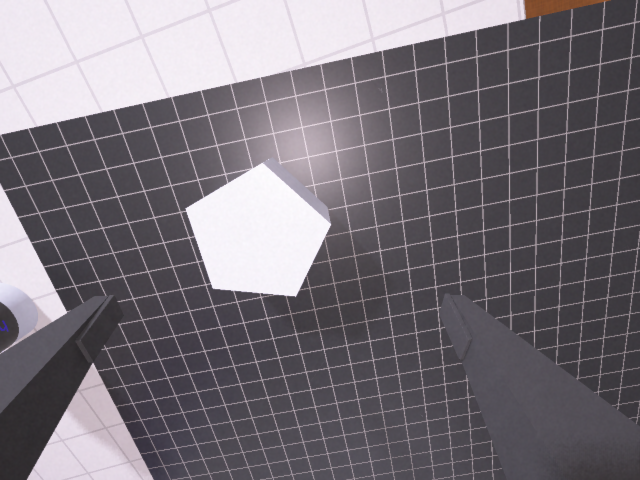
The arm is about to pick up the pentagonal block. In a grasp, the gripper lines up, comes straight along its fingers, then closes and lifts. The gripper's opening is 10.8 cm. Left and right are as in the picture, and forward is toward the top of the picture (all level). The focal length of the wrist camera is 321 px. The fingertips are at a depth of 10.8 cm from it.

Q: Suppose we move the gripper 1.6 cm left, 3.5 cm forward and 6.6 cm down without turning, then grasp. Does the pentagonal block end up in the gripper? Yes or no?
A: No

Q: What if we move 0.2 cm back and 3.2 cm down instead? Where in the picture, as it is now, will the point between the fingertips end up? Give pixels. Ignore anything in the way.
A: (289, 270)

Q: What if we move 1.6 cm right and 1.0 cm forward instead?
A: (331, 275)

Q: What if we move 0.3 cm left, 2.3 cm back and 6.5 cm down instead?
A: (289, 281)

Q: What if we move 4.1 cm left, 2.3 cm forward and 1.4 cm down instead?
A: (167, 228)

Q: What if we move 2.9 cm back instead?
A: (285, 373)

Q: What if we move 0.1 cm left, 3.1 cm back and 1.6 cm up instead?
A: (278, 416)

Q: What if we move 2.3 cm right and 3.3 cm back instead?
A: (348, 381)

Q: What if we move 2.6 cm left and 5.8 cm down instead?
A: (240, 246)
